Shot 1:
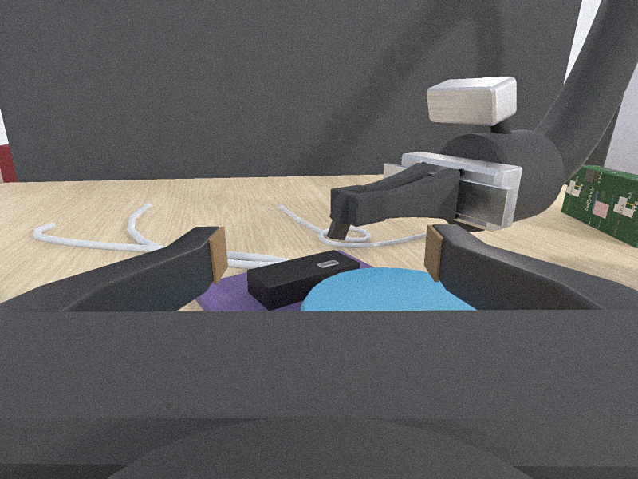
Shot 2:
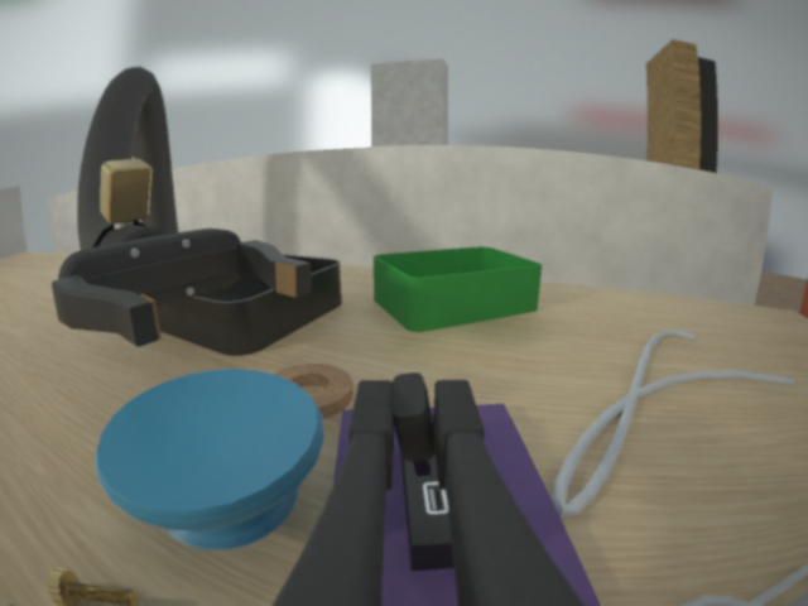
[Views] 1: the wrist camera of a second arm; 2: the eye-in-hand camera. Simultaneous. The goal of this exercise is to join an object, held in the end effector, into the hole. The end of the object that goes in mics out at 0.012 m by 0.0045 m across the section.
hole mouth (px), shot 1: (328, 263)
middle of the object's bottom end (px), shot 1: (335, 238)
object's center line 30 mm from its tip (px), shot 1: (352, 194)
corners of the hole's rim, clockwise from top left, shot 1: (318, 264), (333, 260), (337, 263), (322, 267)
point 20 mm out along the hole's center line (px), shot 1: (329, 235)
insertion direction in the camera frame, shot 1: [-0.02, 0.94, 0.33]
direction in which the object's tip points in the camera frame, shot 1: [-0.32, 0.89, 0.31]
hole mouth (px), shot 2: (435, 497)
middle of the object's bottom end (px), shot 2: (422, 459)
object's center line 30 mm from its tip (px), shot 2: (408, 393)
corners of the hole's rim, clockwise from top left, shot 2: (426, 485), (440, 484), (445, 510), (430, 511)
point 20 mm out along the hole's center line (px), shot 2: (438, 453)
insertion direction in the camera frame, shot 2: [0.00, 0.95, 0.32]
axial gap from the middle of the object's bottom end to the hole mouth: 0.0192 m
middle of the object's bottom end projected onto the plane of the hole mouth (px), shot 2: (421, 501)
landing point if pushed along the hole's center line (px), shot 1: (334, 266)
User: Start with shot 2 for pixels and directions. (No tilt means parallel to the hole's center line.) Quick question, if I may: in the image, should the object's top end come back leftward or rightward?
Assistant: It should come back 7° rightward.
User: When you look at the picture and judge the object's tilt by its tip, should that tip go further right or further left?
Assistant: The tip should go further left.
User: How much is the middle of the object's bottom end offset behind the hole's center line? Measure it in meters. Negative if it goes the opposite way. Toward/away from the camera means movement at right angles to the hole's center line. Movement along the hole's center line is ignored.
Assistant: -0.0022
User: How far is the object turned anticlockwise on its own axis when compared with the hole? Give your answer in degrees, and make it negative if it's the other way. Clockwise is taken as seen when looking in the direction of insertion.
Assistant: -3
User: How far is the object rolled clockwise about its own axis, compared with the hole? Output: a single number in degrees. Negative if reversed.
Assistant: +3
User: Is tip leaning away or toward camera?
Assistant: away
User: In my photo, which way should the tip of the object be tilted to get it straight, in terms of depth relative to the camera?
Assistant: Toward the camera
